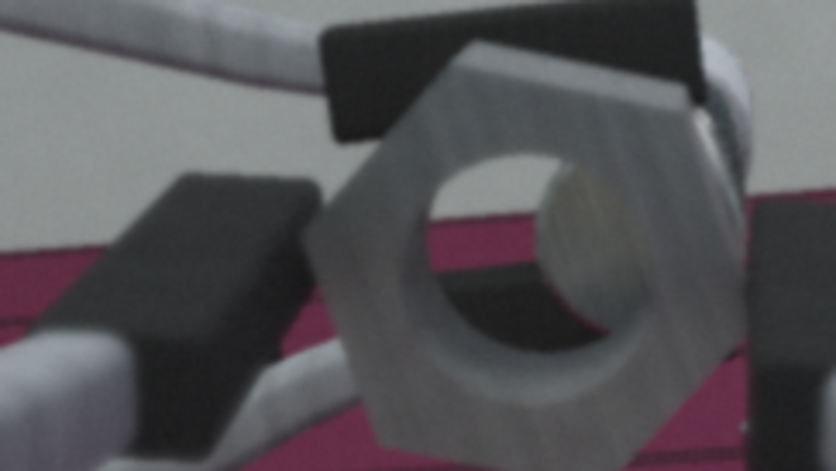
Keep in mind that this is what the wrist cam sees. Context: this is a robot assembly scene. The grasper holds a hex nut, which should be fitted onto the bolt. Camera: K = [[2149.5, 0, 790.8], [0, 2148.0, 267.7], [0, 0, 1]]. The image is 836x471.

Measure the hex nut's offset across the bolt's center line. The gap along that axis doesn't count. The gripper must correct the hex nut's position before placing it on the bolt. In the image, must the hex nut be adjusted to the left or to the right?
To the right
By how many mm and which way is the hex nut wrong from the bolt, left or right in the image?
6 mm left
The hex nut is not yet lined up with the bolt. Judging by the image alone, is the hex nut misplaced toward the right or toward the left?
Toward the left
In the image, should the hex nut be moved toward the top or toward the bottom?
Bottom
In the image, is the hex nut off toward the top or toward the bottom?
Top
